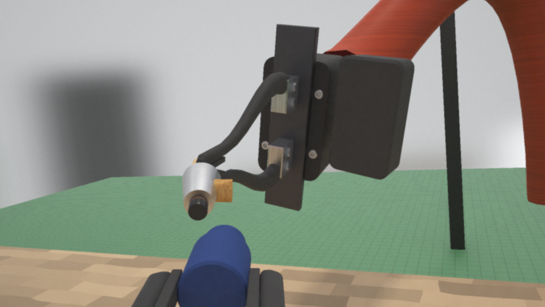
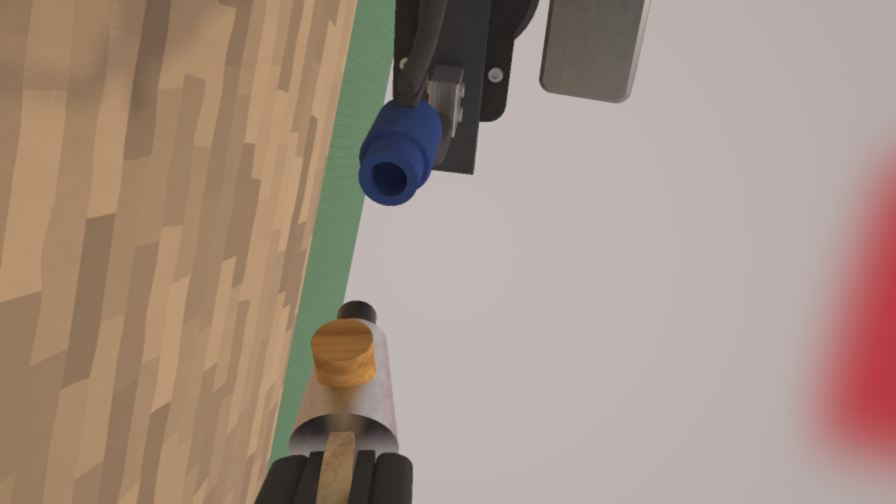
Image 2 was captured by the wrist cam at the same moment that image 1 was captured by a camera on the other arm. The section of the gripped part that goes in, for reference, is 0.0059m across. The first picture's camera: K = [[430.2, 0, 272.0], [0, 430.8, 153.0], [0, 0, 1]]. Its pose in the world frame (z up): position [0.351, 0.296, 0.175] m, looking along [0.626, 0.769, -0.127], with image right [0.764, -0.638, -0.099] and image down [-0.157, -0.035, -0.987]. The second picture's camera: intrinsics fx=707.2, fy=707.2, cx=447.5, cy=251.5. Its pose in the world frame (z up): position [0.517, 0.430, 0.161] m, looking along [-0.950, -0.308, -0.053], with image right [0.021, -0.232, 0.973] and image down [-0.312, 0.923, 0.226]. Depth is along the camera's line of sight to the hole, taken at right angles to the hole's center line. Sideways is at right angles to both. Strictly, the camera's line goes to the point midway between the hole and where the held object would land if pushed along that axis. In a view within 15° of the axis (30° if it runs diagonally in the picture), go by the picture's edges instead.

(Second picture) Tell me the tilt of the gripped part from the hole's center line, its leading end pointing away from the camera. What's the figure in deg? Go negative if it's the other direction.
-3
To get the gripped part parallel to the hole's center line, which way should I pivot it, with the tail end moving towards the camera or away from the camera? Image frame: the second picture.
Towards
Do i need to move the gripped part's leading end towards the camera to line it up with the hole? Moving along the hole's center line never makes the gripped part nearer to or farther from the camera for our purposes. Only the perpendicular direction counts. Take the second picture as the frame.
Yes
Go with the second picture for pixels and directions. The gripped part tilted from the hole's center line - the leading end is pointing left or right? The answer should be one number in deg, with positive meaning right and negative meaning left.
-10
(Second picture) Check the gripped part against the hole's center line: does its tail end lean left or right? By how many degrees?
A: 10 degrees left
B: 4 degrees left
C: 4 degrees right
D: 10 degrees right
D
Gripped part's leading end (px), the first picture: [197, 212]
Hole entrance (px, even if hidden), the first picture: [224, 245]
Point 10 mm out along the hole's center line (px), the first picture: [228, 230]
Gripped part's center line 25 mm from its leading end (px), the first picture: [201, 180]
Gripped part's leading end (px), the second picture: [357, 314]
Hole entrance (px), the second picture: [388, 179]
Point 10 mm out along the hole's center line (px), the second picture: [376, 206]
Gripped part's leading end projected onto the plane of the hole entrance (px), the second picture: [387, 230]
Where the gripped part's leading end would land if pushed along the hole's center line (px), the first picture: [181, 245]
